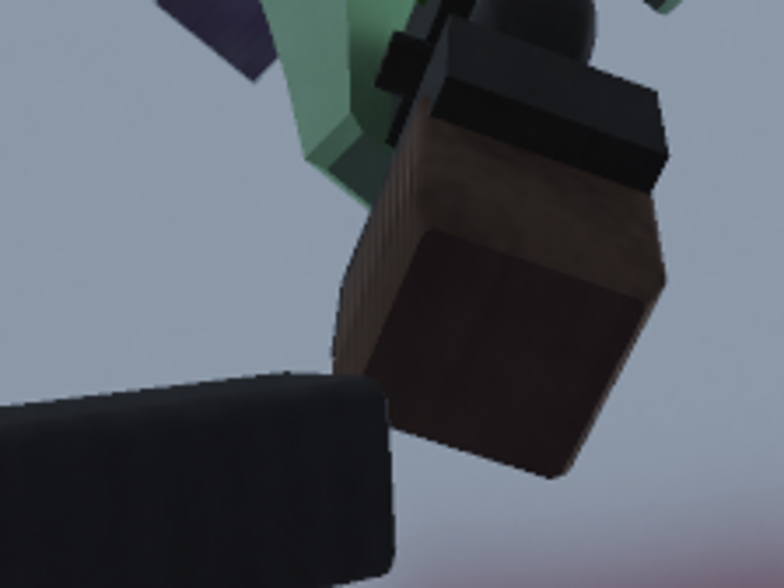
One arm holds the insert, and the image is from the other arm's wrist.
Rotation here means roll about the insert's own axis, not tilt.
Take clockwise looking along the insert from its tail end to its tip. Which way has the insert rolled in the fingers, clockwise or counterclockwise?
clockwise
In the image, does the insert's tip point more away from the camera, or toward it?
toward
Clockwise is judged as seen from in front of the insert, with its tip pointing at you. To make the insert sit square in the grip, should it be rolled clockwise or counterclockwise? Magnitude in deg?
clockwise, 21°
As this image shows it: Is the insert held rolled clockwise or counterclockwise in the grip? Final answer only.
counterclockwise
